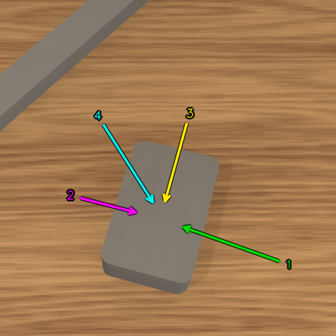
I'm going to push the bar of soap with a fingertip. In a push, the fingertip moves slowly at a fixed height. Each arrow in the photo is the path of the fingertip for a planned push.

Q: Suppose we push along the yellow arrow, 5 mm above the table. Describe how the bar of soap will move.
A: It slides along with almost no turn.
